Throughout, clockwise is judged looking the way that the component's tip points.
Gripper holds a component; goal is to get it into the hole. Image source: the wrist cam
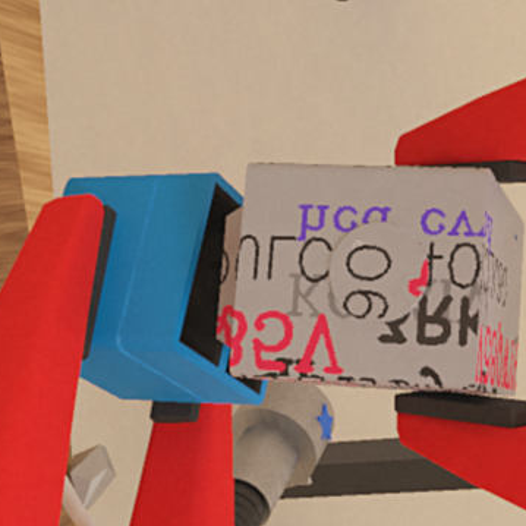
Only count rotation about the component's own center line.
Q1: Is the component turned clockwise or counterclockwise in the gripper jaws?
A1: Clockwise
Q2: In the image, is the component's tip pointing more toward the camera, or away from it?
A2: Away
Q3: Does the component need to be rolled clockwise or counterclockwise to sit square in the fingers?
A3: Counterclockwise
